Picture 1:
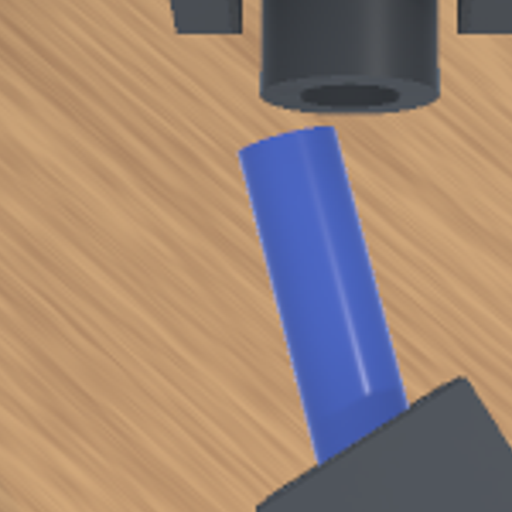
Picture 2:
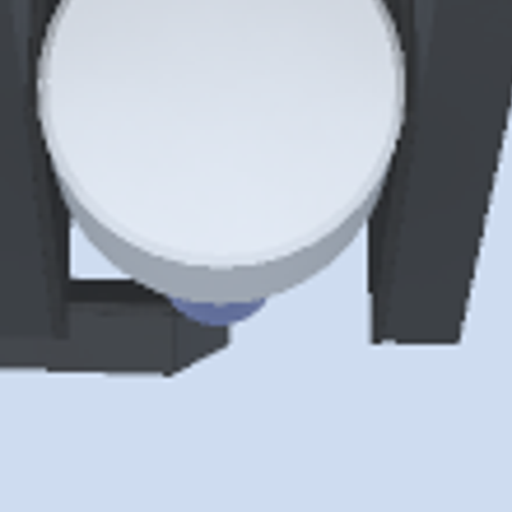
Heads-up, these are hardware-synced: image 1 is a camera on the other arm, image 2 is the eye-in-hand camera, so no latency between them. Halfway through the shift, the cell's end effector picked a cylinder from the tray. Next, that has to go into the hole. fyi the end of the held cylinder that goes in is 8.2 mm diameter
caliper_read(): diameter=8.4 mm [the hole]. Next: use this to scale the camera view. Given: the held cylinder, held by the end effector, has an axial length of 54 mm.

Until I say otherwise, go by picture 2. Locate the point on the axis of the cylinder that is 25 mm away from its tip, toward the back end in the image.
(219, 198)

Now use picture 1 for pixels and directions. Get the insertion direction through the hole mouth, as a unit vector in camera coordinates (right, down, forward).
[0.00, -0.98, 0.22]

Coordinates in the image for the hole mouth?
(349, 96)

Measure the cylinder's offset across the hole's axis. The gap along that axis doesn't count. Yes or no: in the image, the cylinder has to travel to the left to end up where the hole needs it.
No

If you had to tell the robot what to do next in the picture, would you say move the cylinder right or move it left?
I'd say move it right.

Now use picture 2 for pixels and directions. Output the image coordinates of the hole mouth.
(188, 191)

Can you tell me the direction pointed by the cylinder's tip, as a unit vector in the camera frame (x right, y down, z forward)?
[0.01, 0.11, 0.99]

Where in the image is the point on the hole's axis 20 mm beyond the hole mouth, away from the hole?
(170, 210)

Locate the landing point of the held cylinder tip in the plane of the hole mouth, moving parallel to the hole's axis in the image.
(220, 263)

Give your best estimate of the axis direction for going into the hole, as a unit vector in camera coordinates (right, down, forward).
[0.05, -0.15, 0.99]

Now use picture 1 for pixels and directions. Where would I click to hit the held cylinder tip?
(286, 141)

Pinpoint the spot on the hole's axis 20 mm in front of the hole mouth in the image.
(349, 346)

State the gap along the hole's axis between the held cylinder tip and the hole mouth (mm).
3

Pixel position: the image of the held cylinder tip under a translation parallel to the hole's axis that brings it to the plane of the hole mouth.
(286, 102)

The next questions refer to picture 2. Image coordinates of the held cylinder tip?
(218, 267)

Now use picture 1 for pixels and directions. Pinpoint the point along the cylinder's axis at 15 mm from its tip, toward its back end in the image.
(333, 320)

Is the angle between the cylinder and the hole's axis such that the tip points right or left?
left

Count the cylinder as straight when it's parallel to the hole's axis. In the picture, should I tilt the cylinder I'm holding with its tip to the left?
No

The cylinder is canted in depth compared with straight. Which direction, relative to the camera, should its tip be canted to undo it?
Away from the camera

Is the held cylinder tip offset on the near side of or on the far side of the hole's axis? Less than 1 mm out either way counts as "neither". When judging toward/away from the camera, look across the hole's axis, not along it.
far side

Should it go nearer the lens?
Yes

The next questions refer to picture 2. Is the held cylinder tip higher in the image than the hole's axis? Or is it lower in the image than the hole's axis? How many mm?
5 mm lower

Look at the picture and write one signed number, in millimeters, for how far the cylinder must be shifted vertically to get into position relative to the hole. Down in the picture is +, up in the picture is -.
-5 mm
